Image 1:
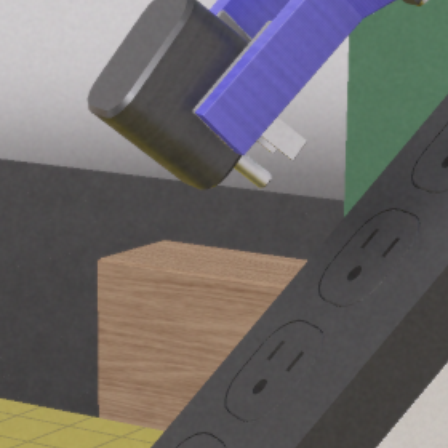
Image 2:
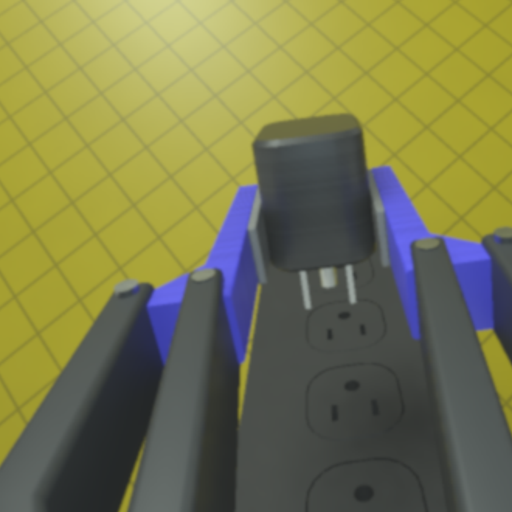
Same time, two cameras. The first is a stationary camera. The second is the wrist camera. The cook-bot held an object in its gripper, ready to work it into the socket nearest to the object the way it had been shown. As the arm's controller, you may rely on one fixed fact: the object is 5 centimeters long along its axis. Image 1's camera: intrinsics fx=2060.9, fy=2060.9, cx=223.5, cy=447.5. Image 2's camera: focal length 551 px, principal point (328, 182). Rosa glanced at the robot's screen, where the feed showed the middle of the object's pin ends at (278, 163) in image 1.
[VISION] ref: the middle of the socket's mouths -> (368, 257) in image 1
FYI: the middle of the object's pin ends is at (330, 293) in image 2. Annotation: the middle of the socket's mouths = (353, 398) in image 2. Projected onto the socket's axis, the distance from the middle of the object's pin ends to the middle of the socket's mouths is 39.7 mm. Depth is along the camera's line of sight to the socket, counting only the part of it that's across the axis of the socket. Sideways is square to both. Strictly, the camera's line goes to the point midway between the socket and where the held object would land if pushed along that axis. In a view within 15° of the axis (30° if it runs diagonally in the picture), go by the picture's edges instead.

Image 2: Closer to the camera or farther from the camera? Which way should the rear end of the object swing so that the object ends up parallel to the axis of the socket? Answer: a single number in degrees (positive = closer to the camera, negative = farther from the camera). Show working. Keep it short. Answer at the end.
Leading end at (330, 293)
50 mm back along its center line: (307, 127)
If it were straight, that would be at (304, 131)
The difference has a component of 4.8 px farther from the camera
At about 0.94 px/mm, that's 4.8 / 0.94 = 5.1 mm
Its rear end leans asin(5.1 / 50) = 6° that way, so its leading end points closer to the camera
So: 6
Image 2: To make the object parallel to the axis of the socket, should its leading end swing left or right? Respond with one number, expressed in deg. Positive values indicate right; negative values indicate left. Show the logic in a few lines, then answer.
Leading end at (330, 293)
50 mm back along its center line: (307, 127)
If it were straight, that would be at (304, 131)
The difference has a component of 3.4 px right
At about 3.72 px/mm, that's 3.4 / 3.72 = 0.9 mm
Its rear end leans asin(0.9 / 50) = 1° that way, so its leading end points left
So: 1
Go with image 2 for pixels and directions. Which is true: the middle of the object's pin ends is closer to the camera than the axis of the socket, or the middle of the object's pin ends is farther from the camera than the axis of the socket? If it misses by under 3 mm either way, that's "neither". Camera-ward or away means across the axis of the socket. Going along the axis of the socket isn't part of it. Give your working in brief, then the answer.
Image 2: leading end at (330, 293), socket at (353, 398)
Image 1: leading end at (278, 163), socket at (368, 257)
Let g be the gap along the axis, d the offset away from image 2's camera, and s the offset to the right in image 2
s ≈ -2.1 mm
In image 2 it looks 29.3 mm out along the axis: 0.75 g + 0.67 d + 0.01 s = 29.3
In image 1 it looks -0.9 mm across the axis (down is positive): 0.98 d + 0.22 s = -0.9
Solving: g = 39.5 mm, d = -0.4 mm
So: neither
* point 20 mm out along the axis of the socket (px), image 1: (321, 210)
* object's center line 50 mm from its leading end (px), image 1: (137, 52)
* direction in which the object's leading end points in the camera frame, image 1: [0.73, 0.50, 0.46]
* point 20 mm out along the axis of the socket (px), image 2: (345, 347)
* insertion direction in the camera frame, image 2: [0.14, 0.93, 0.35]
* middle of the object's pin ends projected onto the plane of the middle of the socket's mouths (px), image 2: (347, 400)
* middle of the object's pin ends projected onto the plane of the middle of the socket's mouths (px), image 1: (372, 257)
